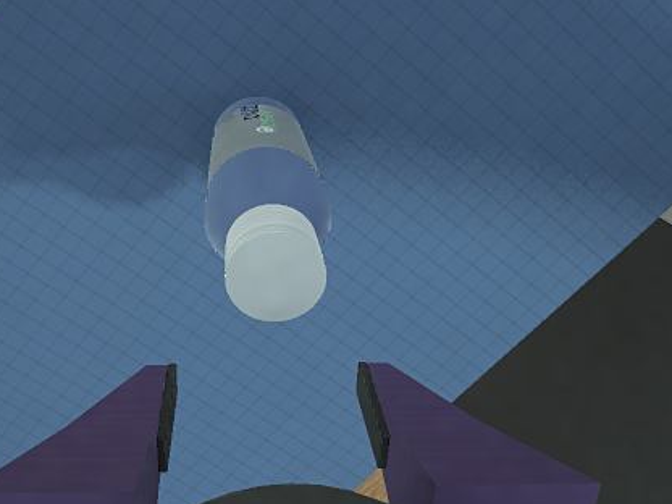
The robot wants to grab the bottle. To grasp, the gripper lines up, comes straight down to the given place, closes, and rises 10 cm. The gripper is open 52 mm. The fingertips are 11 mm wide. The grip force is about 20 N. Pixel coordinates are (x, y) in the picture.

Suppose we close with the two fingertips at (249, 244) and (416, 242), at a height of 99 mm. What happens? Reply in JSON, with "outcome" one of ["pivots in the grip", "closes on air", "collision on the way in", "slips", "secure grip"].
{"outcome": "collision on the way in"}
